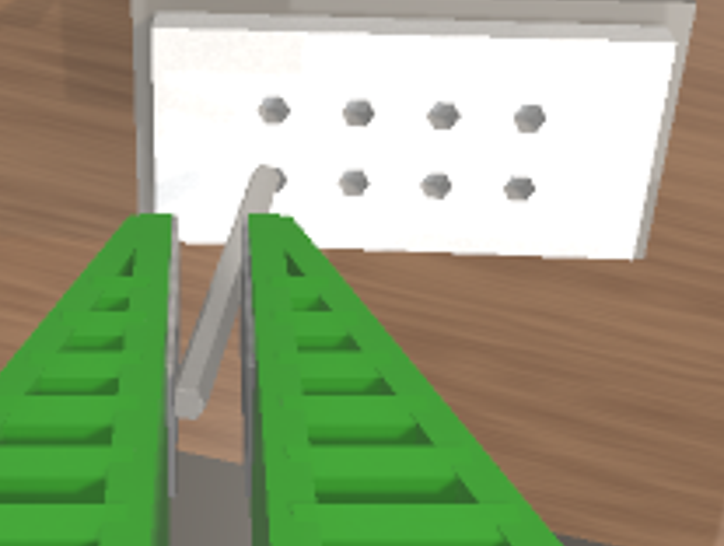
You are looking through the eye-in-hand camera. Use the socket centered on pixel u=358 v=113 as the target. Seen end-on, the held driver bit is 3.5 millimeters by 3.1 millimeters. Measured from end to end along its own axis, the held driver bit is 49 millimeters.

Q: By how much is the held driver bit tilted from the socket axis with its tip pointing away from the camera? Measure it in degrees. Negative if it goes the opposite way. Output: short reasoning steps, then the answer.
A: If it were straight, the held driver bit would be seen about 29° from end-on
It's seen about 25° from end-on
Its tail end leans 29 - 25 = 4° towards the camera, so its tip points away from the camera
So: 4
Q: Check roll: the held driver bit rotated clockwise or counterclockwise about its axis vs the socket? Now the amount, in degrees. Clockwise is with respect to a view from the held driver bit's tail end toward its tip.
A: Hard to tell from this view: probably between 12° clockwise and 21° counterclockwise. A closer look or another angle would help.
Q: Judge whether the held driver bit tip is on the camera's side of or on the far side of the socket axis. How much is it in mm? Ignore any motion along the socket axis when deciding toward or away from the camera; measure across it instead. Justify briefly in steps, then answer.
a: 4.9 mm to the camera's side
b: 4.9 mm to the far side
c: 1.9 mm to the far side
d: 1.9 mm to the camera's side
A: Tip at [265, 176], socket at [358, 113]
Gap along the axis ≈ 13.2 mm
Pushed straight in, it lands at [269, 126]
Its miss has a component of 13.1 px away from the camera
Scale that way ≈ 7.02 px/mm
Offset = 13.1 / 7.02 = 1.9 mm
So: c
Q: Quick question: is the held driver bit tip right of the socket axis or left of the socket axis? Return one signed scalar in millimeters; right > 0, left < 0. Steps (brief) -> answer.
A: Tip at [265, 176], socket at [358, 113]
Gap along the axis ≈ 13.2 mm
Pushed straight in, it lands at [269, 126]
Its miss has a component of 88.6 px left
Scale that way ≈ 7.84 px/mm
Offset = 88.6 / 7.84 = 11.3 mm
So: -11.3
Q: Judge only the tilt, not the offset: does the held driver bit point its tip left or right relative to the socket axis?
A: Right
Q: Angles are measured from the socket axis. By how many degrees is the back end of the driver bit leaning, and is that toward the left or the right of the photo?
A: 6°, toward the left.
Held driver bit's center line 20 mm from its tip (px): [239, 252]
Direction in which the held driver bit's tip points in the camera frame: [0.18, -0.44, 0.88]
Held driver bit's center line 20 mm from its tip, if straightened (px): [259, 267]
